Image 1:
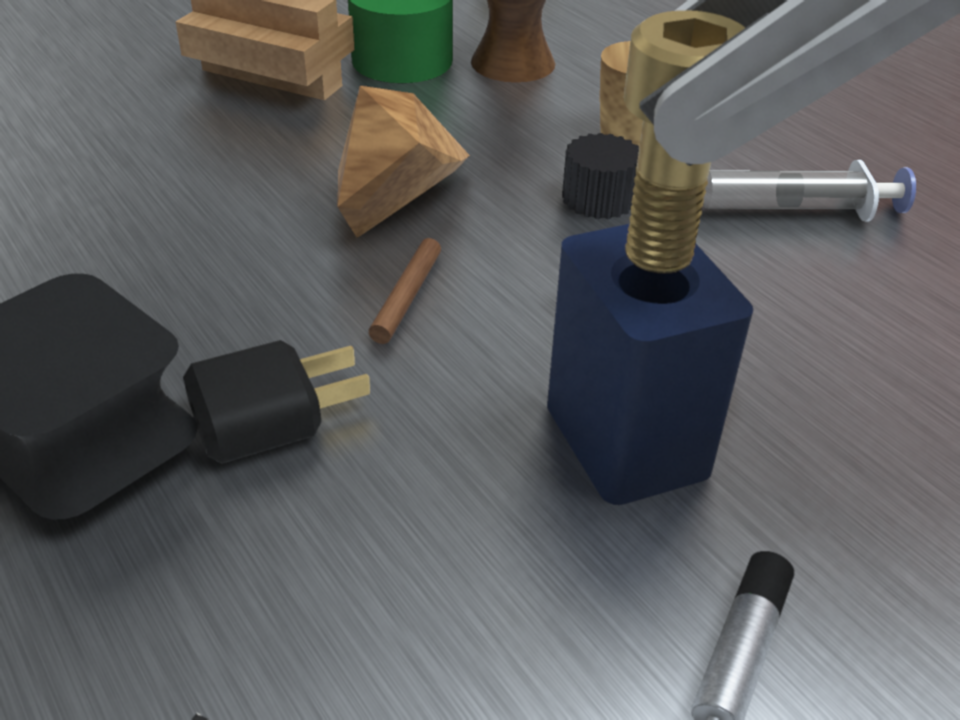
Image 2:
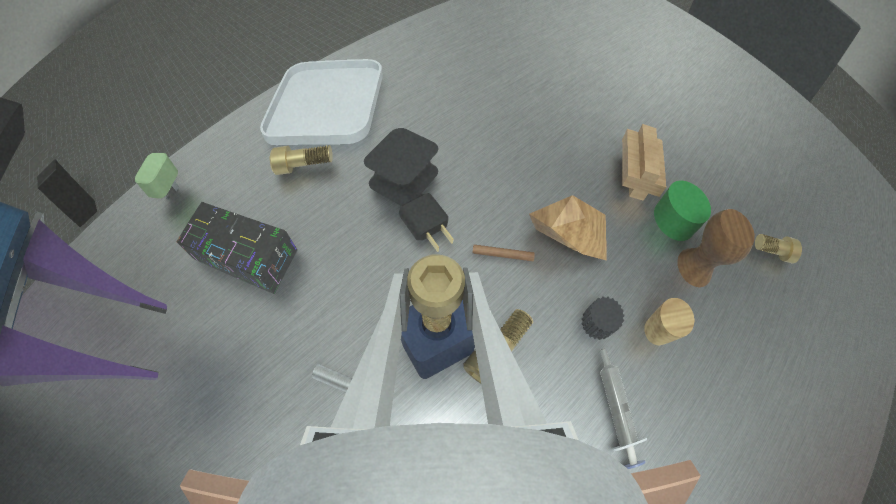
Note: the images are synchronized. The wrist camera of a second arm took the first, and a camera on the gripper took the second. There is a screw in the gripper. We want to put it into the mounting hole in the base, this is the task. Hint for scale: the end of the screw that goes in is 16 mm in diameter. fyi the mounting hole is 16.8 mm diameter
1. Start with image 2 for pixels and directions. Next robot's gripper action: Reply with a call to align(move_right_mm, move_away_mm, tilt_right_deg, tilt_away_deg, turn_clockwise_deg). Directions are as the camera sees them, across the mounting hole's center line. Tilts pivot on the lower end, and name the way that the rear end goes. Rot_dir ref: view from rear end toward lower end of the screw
align(0.0, 0.0, 0, 0, 0)
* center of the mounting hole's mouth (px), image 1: (655, 276)
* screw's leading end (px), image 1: (658, 254)
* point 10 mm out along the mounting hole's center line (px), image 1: (661, 241)
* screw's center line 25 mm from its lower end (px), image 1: (674, 159)
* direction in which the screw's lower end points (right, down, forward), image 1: [-0.02, 0.76, 0.65]
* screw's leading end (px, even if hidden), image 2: (436, 319)
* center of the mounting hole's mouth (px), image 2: (436, 322)
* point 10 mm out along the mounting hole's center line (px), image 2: (436, 317)
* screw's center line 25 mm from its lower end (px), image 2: (436, 302)
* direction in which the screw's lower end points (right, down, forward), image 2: [-0.02, 0.47, 0.88]
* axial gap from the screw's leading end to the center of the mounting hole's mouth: 6.4 mm
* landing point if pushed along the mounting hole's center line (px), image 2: (436, 322)
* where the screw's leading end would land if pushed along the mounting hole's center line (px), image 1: (655, 276)
